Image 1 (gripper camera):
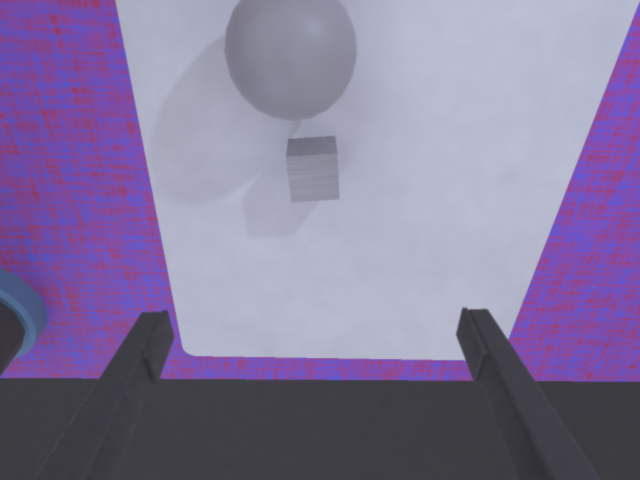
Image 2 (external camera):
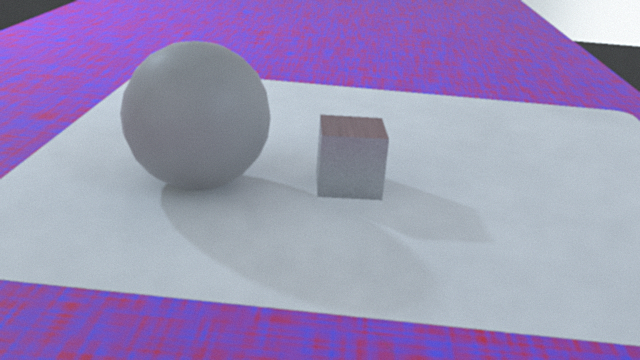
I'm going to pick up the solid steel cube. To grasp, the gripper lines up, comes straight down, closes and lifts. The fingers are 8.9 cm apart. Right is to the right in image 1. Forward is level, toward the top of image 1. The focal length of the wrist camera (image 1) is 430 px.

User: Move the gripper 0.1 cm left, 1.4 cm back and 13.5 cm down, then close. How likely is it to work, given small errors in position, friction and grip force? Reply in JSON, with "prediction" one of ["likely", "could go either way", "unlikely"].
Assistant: {"prediction": "could go either way"}

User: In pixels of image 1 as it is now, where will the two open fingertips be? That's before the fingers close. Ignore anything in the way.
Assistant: [238, 178] and [388, 178]

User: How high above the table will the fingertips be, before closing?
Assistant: 2.8 cm
